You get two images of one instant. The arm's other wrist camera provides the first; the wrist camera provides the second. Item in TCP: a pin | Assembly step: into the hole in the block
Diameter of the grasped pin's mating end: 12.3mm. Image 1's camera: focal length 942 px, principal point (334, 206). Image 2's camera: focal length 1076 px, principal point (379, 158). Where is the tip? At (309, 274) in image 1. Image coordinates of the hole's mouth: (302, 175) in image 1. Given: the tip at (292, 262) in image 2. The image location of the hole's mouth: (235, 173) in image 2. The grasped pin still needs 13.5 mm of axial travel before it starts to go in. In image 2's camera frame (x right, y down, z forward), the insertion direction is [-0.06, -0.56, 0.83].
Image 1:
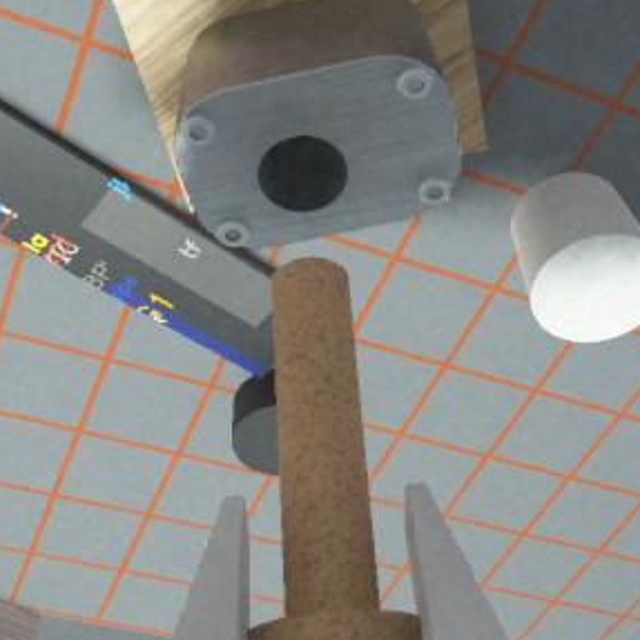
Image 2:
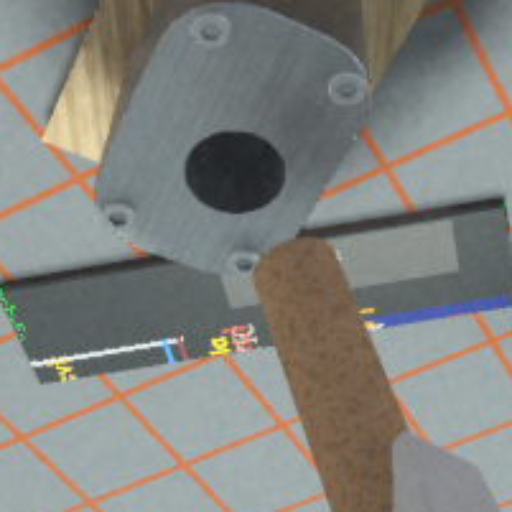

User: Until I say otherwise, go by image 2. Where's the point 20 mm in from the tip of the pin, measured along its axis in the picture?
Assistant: (336, 379)
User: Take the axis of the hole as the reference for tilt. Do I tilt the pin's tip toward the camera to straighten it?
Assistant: No.
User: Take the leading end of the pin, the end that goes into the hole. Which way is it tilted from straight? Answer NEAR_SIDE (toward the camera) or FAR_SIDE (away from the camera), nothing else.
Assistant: NEAR_SIDE
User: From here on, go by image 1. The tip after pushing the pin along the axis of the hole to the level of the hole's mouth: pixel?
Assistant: (306, 226)
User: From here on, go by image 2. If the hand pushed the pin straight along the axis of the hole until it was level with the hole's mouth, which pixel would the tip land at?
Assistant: (293, 206)
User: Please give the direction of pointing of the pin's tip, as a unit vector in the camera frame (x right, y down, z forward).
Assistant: [-0.34, -0.69, 0.64]
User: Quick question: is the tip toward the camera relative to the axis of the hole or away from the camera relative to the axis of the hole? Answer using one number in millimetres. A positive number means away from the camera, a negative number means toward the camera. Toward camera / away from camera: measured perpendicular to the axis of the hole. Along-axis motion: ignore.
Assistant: +5.6
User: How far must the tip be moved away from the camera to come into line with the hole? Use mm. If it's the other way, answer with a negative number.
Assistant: -5.6
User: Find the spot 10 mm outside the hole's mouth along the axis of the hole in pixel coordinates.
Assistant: (231, 213)
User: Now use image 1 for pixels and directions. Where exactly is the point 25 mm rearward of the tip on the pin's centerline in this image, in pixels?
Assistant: (319, 422)
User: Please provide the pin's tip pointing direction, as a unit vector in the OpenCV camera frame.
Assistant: [-0.07, -0.81, 0.58]
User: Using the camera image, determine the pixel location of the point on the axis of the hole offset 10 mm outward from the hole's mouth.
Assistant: (305, 208)
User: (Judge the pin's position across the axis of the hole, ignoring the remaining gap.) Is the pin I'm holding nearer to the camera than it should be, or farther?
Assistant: It's farther than it should be.
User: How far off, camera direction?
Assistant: 10.5 mm too far from the camera.
